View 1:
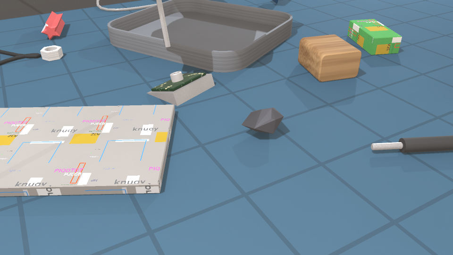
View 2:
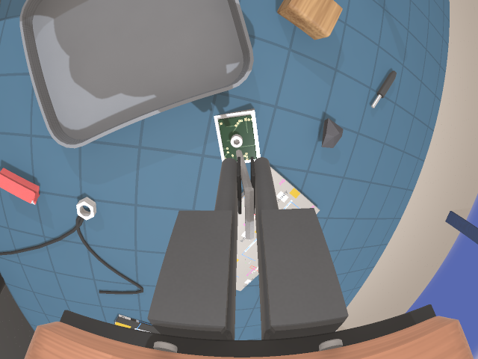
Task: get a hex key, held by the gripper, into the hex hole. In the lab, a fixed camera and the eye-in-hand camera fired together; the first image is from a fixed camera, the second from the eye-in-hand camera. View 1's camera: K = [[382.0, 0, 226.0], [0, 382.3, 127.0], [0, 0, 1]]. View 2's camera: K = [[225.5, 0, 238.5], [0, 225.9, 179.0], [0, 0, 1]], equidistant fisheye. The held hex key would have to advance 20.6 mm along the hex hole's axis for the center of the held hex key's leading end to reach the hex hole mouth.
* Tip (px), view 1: (168, 46)
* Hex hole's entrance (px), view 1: (175, 72)
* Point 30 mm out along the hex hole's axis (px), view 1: (163, 34)
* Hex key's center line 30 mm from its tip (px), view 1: (159, 5)
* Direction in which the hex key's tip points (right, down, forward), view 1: [0.13, 0.91, 0.39]
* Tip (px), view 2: (238, 152)
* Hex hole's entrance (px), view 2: (236, 142)
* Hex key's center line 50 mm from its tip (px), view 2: (246, 181)
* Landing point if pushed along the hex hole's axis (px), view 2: (239, 143)
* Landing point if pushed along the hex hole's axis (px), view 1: (176, 73)

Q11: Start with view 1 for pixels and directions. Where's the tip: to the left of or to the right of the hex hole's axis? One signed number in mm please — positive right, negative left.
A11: 0.4

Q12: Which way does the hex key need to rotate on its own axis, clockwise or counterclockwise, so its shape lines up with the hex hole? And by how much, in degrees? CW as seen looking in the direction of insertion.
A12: Hard to tell from this view: probably between 30° clockwise and 12° counterclockwise. I'd look again from closer, or from another side.

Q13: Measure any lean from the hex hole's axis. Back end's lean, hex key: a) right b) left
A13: a

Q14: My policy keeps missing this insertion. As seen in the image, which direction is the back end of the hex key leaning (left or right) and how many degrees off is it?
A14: Right, 6 degrees

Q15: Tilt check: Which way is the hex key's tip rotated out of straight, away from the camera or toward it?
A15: The tip is rotated 3° away from the camera.

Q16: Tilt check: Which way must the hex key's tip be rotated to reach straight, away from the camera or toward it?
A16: The tip must be rotated 3° toward the camera.

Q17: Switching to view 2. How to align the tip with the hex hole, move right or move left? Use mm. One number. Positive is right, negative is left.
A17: -2.5

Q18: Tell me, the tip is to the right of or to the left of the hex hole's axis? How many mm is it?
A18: Right, 2.5 mm

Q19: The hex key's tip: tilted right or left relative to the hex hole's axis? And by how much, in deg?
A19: Left, 5°
